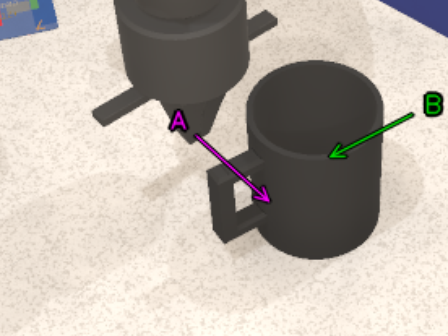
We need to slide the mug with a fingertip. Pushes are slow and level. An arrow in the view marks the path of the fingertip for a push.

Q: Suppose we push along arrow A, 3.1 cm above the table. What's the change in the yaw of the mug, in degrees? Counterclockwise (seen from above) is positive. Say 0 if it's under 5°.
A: 27
